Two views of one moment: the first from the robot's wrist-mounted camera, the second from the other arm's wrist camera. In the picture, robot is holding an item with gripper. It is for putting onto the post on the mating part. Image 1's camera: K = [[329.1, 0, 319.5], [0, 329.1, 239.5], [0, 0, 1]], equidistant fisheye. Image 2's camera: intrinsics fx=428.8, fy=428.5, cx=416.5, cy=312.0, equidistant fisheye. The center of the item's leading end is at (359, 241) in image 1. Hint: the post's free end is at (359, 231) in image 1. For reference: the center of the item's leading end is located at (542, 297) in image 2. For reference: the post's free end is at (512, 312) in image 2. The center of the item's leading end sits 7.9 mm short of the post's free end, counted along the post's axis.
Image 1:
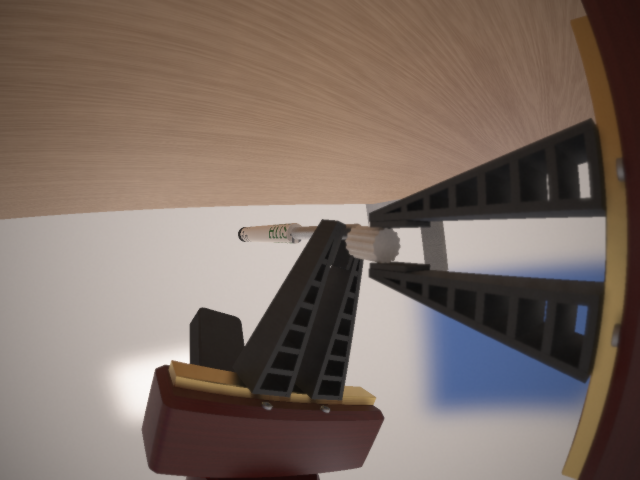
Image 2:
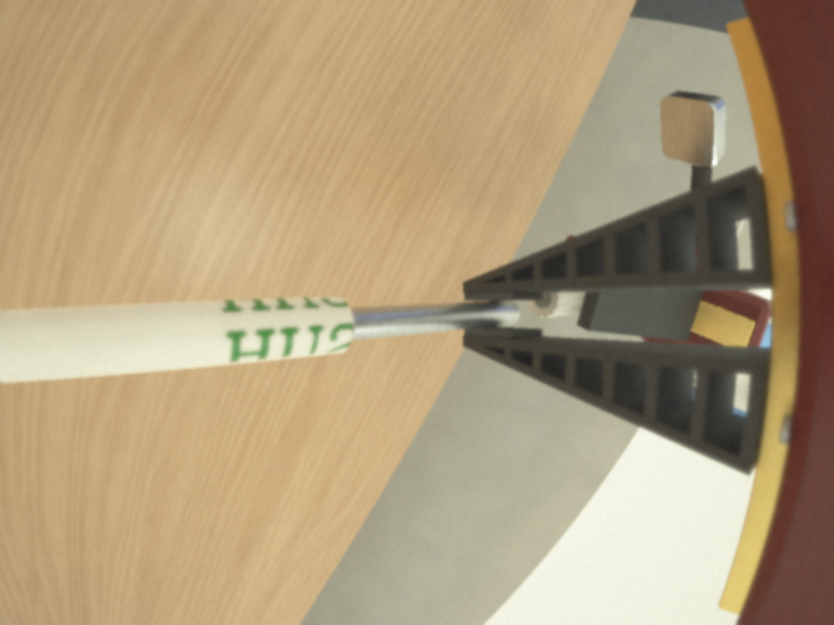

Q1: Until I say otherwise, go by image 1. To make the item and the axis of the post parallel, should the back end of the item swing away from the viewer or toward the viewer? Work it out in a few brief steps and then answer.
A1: Leading end at (359, 241)
10 mm back along its center line: (373, 243)
If it were straight, that would be at (374, 242)
The difference has a component of 1.2 px toward the viewer
At about 1.83 px/mm, that's 1.2 / 1.83 = 0.7 mm
Its back end leans asin(0.7 / 10) = 4° that way, so its leading end points away from the viewer
Final answer: away

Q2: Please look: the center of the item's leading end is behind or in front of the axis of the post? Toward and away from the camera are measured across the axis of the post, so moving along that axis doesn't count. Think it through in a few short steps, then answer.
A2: Image 1: leading end at (359, 241), post at (359, 231)
Image 2: leading end at (542, 297), post at (512, 312)
Let g be the gap along the axis, d the offset away from image 1's camera, and s the offset downward in image 1
s ≈ 4.4 mm
In image 1 it looks -0.2 mm out along the axis: 0.63 g + 0.78 d - 0.02 s = -0.2
In image 2 it looks 10.1 mm out along the axis: 0.62 g - 0.32 d + 0.72 s = 10.1
Solving: g = 7.8 mm, d = -6.5 mm
Final answer: in front

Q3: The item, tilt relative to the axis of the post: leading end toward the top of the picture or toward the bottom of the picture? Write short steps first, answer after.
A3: Leading end at (359, 241)
10 mm back along its center line: (373, 243)
If it were straight, that would be at (374, 242)
The difference has a component of 1.8 px toward the bottom of the picture
At about 2.46 px/mm, that's 1.8 / 2.46 = 0.7 mm
Its back end leans asin(0.7 / 10) = 4° that way, so its leading end points toward the top of the picture
Final answer: up

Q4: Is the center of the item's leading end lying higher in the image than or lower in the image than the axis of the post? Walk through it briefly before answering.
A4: Leading end at (359, 241), post at (359, 231)
Gap along the axis ≈ 7.9 mm
Pushed straight on, it lands at (348, 241)
Its miss has a component of 9.6 px toward the bottom of the picture
Scale that way ≈ 2.19 px/mm
Offset = 9.6 / 2.19 = 4.4 mm
Final answer: lower
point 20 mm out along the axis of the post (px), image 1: (389, 231)
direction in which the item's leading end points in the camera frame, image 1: [-0.47, -0.08, 0.88]
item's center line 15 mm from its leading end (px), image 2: (568, 294)
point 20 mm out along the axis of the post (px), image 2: (546, 309)
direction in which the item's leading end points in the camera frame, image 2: [-0.83, 0.08, -0.56]
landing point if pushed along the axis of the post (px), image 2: (528, 297)

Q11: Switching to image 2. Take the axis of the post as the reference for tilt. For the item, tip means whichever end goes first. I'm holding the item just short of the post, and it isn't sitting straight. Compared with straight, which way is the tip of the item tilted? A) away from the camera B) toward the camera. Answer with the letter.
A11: A
